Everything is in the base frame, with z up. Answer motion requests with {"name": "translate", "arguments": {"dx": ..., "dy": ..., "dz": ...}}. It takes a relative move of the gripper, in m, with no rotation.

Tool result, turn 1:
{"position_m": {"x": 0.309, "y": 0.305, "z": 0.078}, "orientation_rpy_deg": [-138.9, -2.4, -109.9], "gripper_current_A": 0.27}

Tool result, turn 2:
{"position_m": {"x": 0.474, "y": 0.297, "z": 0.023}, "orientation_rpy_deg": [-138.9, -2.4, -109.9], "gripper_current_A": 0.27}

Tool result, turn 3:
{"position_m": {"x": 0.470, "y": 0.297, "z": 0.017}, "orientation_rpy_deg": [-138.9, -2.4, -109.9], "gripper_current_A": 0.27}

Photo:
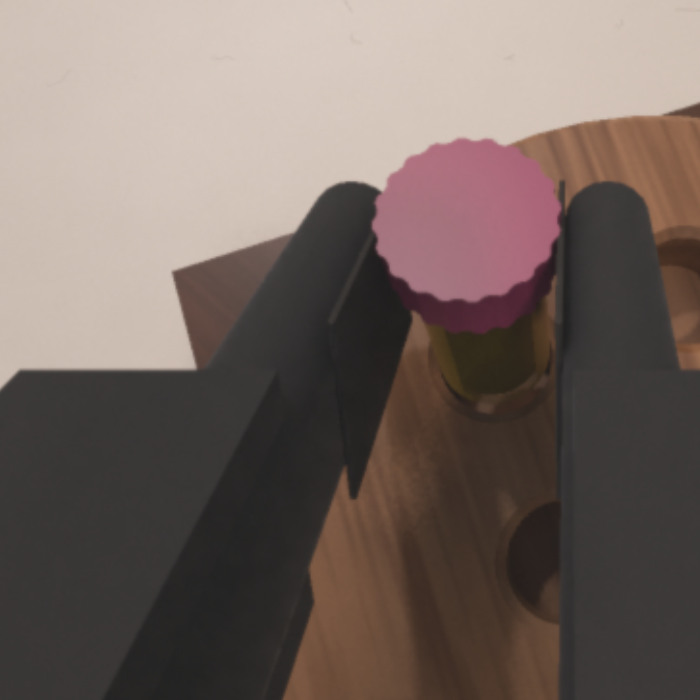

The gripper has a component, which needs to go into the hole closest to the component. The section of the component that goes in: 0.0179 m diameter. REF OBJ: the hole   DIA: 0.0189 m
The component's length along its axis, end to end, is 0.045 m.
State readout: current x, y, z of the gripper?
{"x": 0.470, "y": 0.297, "z": 0.017}

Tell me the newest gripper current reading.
0.27 A

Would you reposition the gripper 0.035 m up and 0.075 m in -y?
{"name": "translate", "arguments": {"dx": 0.000, "dy": -0.075, "dz": 0.035}}
